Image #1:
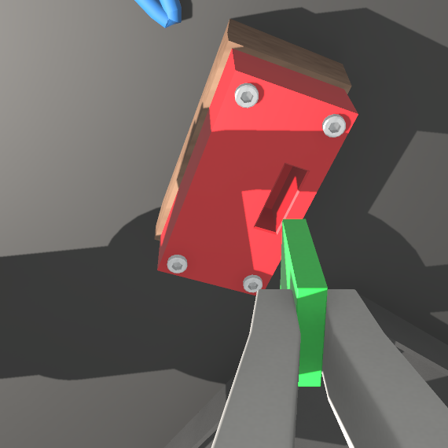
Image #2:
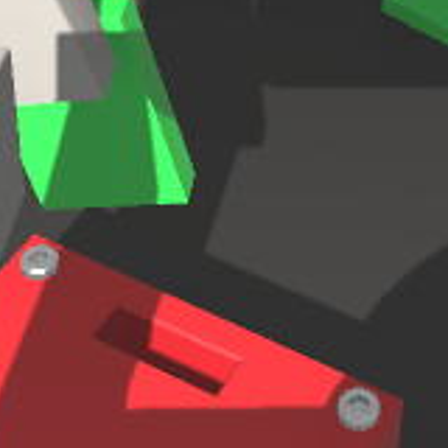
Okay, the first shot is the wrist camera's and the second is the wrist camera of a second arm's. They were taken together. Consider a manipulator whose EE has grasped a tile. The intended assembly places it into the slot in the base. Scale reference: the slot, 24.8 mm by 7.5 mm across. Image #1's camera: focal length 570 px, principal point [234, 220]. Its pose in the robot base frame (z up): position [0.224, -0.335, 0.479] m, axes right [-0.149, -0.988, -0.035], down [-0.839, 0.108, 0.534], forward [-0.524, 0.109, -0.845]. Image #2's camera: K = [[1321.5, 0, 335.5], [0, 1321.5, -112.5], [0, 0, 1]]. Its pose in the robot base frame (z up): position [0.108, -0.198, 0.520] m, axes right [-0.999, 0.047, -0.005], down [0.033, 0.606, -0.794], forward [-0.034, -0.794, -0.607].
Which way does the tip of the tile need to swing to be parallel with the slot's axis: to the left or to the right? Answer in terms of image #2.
Left
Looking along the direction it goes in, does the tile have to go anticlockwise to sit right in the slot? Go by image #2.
No
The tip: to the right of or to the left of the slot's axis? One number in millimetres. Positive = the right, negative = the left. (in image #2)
-5.7
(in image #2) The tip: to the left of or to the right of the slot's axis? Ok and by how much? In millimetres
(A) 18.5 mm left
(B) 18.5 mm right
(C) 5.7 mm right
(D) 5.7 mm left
D
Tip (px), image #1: [292, 260]
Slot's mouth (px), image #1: [280, 200]
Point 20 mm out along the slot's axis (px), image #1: [288, 236]
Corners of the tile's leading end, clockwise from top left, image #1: [282, 218], [305, 218], [301, 299], [279, 299]
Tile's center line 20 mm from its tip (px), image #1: [300, 297]
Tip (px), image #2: [119, 192]
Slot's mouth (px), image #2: [164, 347]
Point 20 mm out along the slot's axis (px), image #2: [160, 266]
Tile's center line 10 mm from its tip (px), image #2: [101, 146]
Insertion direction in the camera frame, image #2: [-0.04, 0.84, 0.54]
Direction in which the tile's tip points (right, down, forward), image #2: [0.19, 0.81, 0.55]
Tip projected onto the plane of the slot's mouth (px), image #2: [131, 352]
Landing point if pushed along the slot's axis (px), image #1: [276, 186]
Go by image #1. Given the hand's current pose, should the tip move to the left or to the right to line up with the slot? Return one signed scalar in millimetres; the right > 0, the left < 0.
0.5
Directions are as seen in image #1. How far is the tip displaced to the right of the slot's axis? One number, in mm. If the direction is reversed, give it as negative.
-0.5
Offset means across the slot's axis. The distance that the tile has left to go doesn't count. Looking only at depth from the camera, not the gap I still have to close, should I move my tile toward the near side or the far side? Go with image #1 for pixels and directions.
Toward the far side.
